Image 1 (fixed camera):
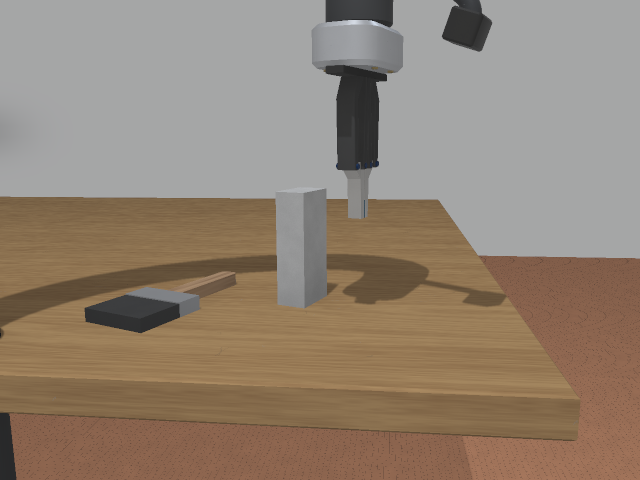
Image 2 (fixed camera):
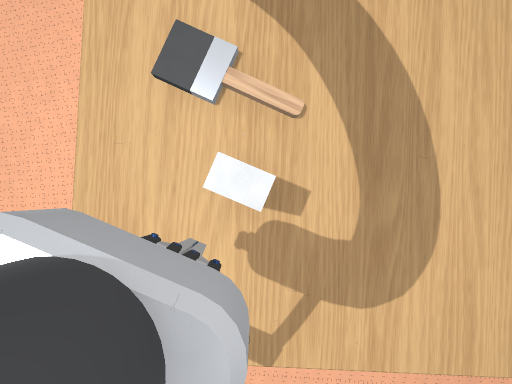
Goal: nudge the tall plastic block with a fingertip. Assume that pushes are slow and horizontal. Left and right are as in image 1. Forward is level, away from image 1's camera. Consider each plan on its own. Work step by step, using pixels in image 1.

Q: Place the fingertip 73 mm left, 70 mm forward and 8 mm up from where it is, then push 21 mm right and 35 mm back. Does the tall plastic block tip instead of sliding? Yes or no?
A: Center of mass: [302, 246]
Path: [276, 198] to [297, 202]
The push is 92 mm up, and the edge of the base is 16 mm past the center of mass.
Tipping takes table friction over about 0.2, and most tables have more.
Answer: Yes

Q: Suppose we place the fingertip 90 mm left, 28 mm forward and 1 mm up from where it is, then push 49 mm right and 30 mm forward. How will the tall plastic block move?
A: Center of mass: [302, 246]
Path: [254, 212] to [310, 207]
The push is 84 mm up, and the edge of the base is 16 mm past the center of mass.
Tipping takes table friction over about 0.2, and most tables have more.
Answer: It starts to tip over.
